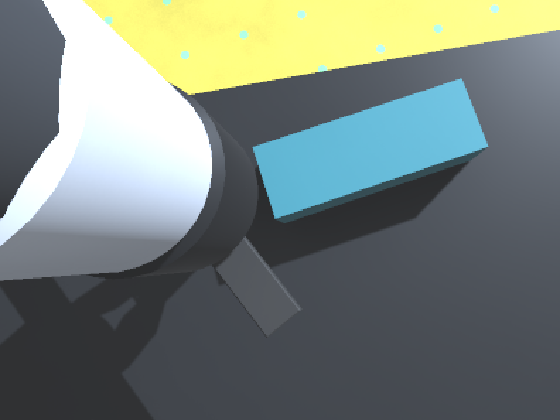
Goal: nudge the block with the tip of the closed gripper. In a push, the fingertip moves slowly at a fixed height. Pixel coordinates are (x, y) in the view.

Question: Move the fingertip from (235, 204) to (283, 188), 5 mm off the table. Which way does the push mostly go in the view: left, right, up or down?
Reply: right

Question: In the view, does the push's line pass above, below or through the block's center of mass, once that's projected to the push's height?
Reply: Through it

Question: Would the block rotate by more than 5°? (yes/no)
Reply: no
